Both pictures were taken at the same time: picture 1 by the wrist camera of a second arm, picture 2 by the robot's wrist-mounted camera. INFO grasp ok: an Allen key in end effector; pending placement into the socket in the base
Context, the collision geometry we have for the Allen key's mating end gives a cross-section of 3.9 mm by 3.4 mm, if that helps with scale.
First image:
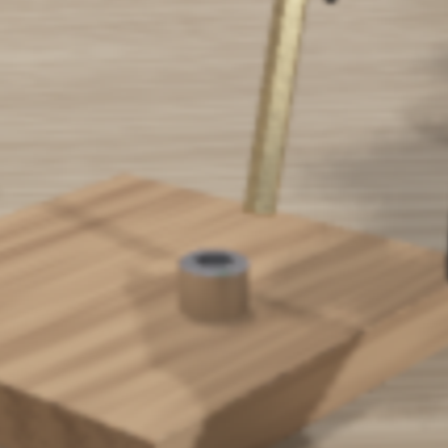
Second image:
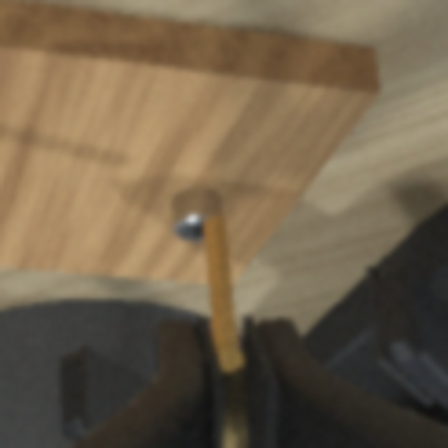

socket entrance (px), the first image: (214, 259)
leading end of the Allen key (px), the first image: (258, 215)
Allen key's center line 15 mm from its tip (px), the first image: (277, 85)
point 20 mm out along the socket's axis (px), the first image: (217, 85)
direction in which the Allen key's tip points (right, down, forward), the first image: [-0.14, 0.99, 0.04]
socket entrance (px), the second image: (198, 231)
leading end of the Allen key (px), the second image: (214, 223)
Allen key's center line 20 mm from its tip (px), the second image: (223, 317)
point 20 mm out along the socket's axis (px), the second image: (204, 346)
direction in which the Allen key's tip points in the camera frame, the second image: [0.00, -0.78, 0.63]
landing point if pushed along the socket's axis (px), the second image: (213, 205)
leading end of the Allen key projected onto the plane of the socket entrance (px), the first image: (257, 240)
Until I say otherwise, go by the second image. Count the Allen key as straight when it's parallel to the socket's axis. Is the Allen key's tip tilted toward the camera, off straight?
No.
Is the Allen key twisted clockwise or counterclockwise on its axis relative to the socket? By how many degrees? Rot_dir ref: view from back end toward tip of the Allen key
Hard to tell from this view: somewhere between 3 deg clockwise and 58 deg counterclockwise. A closer look or another angle would help.
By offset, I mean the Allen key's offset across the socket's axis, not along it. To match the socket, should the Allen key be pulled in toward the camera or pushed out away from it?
Pushed out
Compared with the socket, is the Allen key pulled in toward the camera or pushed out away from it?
Pulled in
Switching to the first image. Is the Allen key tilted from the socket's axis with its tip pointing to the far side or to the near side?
near side
